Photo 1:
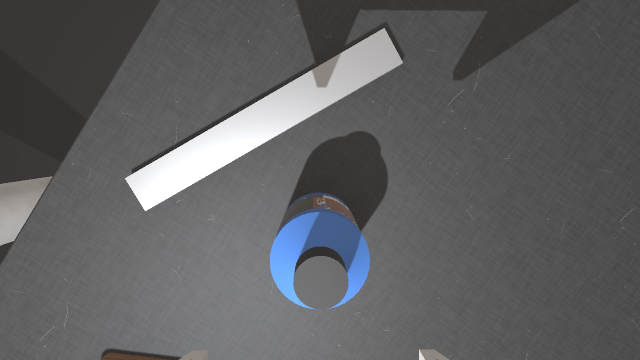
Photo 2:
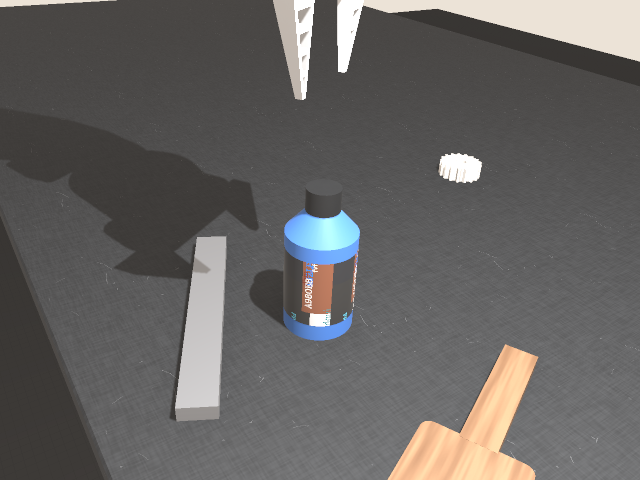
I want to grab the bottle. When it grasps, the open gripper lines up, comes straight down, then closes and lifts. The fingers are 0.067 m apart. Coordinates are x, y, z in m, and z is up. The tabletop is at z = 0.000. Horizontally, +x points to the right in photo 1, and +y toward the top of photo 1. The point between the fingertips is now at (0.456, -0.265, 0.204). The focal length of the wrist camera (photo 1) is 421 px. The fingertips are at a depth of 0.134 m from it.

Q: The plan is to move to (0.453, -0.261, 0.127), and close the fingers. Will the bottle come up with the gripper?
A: No

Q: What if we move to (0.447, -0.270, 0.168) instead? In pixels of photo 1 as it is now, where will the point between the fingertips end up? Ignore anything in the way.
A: (292, 323)

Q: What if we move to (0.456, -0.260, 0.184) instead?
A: (313, 317)

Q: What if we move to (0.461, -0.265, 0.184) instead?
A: (326, 329)

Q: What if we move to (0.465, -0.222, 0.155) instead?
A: (334, 200)

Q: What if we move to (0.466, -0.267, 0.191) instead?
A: (343, 342)
